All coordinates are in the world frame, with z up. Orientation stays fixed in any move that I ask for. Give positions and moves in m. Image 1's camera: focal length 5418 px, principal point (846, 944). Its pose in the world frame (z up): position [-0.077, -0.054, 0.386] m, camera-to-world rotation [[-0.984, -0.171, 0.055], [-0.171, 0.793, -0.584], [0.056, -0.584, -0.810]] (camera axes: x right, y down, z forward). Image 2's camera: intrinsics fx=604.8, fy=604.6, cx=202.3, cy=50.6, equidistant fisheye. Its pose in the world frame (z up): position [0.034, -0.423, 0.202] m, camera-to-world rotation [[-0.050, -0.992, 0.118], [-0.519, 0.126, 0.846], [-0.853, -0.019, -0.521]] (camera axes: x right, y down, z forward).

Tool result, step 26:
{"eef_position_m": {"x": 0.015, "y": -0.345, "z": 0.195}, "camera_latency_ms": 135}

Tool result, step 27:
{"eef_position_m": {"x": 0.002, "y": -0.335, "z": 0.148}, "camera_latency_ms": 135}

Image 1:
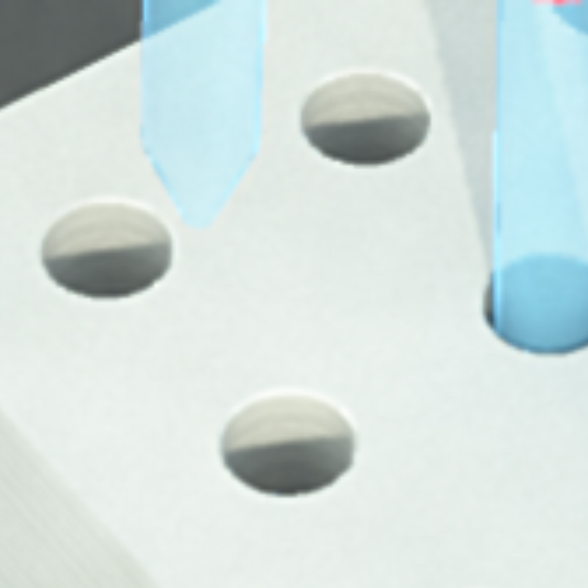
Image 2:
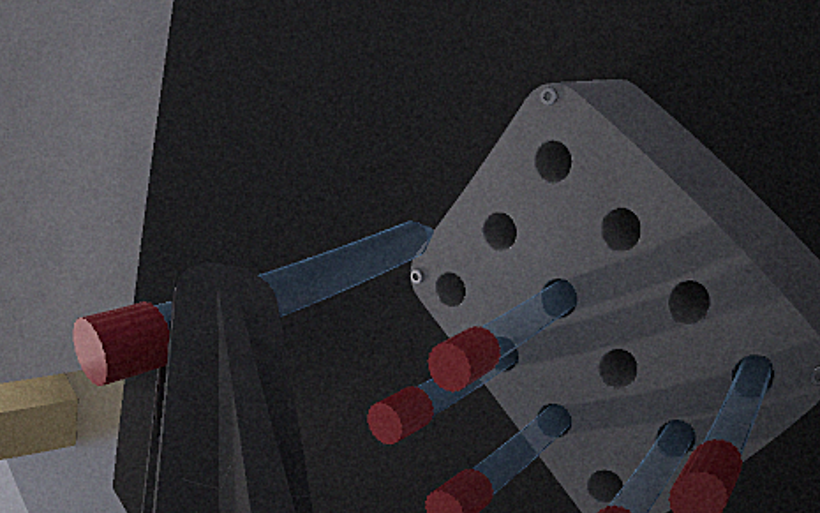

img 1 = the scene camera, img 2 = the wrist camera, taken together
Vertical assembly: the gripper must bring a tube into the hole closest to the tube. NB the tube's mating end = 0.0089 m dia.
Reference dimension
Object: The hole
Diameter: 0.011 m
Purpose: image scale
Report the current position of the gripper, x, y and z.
{"x": 0.002, "y": -0.335, "z": 0.148}
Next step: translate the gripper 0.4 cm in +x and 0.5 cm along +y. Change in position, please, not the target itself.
{"x": 0.004, "y": 0.005, "z": 0.000}
